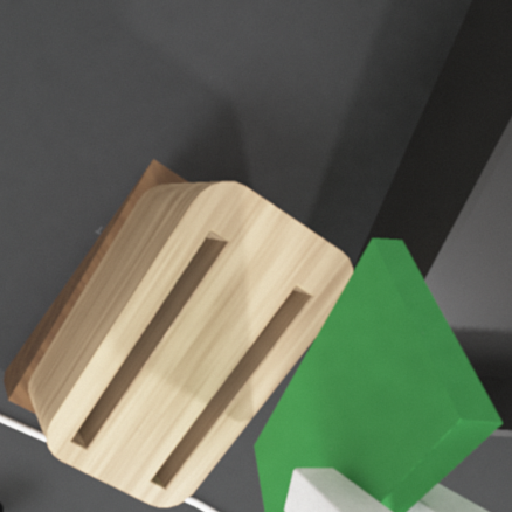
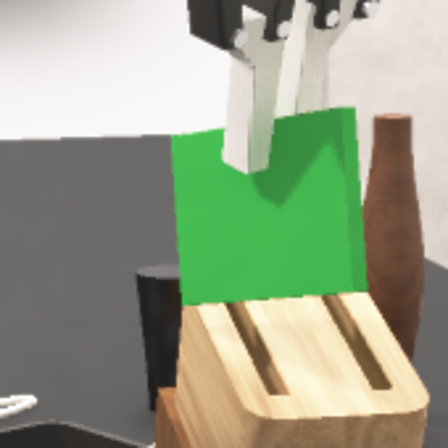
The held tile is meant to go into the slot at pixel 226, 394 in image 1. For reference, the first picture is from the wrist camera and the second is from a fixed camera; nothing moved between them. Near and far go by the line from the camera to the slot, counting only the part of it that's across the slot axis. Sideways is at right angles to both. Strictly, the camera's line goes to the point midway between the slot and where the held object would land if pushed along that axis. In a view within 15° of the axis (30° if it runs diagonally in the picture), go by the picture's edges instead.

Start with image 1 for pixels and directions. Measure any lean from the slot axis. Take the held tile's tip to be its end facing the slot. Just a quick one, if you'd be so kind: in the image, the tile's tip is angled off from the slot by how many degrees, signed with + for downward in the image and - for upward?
-30°
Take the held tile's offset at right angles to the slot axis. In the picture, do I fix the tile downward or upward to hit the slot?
Fix it downward in the picture.
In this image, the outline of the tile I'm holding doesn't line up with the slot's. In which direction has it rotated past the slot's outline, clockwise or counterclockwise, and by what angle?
Counterclockwise, 29°.
